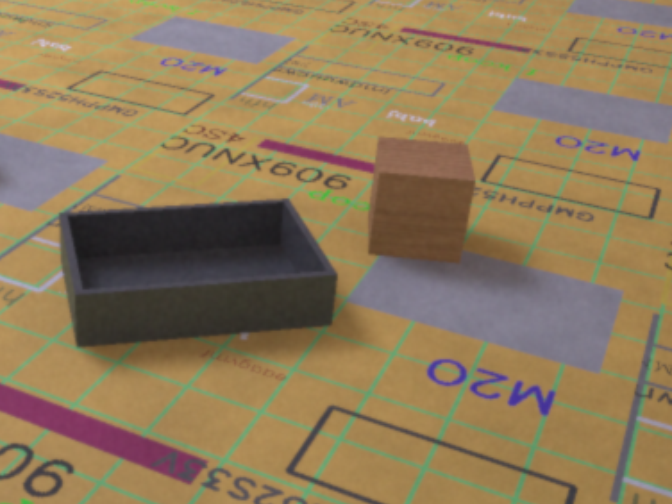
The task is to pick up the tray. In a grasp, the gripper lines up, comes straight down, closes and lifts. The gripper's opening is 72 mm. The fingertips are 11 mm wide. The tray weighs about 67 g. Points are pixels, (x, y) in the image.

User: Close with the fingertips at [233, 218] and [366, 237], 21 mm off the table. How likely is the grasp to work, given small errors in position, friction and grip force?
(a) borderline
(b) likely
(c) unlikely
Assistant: c
